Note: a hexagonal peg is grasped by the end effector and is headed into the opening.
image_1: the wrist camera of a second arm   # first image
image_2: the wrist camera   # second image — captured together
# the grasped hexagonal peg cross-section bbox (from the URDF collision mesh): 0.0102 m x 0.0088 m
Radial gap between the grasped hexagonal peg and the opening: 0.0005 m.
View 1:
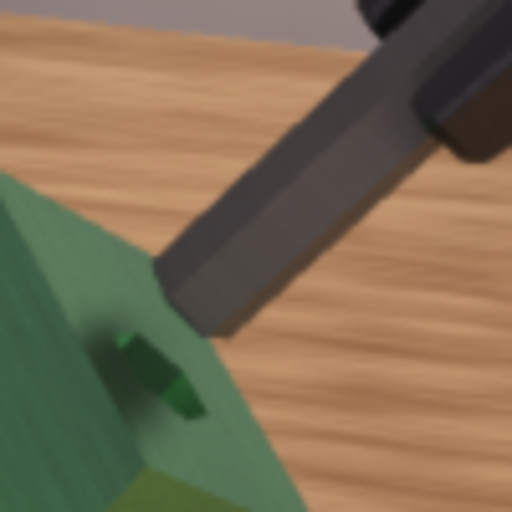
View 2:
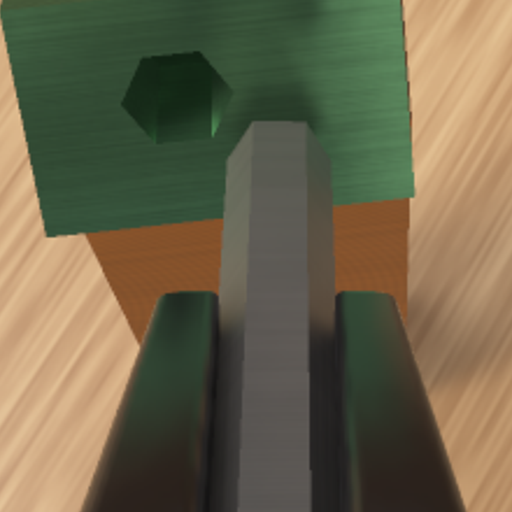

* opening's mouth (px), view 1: (162,376)
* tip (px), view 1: (186,304)
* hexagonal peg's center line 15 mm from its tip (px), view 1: (306,193)
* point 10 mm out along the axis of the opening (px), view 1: (239,297)
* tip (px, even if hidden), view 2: (279,157)
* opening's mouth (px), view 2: (177,98)
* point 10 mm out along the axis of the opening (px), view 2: (175,148)
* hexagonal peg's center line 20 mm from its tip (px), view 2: (277,277)
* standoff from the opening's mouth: 3 mm
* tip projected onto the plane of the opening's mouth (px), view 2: (278,142)
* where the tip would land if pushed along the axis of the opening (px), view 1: (164,327)
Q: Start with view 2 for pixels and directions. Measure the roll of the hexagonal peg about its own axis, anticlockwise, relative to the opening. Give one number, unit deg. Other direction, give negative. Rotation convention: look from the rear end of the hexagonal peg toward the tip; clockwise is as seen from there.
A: -7
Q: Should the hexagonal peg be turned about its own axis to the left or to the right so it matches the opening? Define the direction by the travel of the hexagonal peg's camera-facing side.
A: left
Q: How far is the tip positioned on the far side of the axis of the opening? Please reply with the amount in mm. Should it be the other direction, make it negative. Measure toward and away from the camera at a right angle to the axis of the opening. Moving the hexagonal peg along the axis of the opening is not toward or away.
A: 5
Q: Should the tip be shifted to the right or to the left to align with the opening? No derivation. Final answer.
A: left
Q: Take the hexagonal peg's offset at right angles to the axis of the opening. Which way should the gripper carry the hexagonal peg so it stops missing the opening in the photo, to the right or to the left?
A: It should carry it to the left.
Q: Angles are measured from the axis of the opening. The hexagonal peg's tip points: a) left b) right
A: b
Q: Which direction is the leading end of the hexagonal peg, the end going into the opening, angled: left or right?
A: right
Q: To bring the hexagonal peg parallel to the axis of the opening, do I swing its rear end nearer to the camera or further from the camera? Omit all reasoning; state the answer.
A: nearer
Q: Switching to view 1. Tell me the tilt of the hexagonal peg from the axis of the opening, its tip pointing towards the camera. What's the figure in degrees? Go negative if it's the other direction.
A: -1
